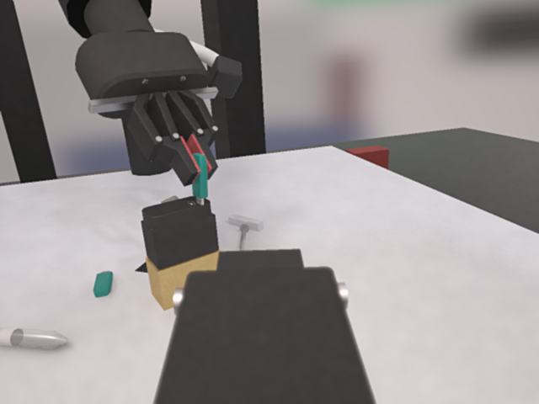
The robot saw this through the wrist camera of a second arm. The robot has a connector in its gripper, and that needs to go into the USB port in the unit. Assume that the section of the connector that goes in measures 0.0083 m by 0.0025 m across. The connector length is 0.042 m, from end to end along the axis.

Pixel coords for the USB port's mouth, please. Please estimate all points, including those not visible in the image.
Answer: (191, 203)
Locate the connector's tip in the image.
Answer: (200, 203)
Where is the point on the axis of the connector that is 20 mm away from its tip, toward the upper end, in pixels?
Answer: (199, 180)
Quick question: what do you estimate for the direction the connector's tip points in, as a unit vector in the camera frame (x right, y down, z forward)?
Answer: [-0.03, 0.95, 0.32]
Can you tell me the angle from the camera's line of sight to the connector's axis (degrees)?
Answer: 71
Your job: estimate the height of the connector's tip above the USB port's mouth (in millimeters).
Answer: 0.3
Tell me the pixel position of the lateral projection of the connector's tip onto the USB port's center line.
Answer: (191, 202)
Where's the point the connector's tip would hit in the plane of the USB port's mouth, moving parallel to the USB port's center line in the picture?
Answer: (200, 204)
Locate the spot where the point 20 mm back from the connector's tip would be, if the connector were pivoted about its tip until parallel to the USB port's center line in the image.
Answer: (197, 181)
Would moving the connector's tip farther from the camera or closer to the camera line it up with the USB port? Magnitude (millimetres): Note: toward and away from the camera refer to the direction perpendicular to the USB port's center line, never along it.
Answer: Unclear from this view: somewhere between 2.0 mm farther and 13.0 mm farther. A closer look or another angle would help.
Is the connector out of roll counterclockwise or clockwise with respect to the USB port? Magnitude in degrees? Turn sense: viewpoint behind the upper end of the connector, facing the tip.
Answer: Hard to tell from this view: probably between 20 deg clockwise and 27 deg counterclockwise. I'd look again from closer, or from another side.
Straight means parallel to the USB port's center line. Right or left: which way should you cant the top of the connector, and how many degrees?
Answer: Left, 5 degrees
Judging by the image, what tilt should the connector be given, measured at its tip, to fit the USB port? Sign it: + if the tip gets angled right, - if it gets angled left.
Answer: 5°
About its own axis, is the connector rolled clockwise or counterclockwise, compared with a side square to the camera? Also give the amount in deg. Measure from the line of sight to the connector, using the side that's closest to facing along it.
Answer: Can't tell exactly from this view: somewhere between 18 deg counterclockwise and 65 deg counterclockwise. I'd look again from closer, or from another side.
